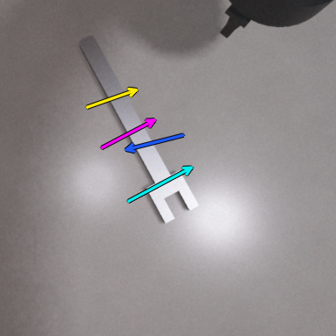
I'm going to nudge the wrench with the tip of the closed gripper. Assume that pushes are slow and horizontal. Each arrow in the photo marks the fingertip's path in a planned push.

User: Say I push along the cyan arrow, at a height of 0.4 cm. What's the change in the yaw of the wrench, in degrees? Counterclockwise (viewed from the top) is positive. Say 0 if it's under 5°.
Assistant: 29
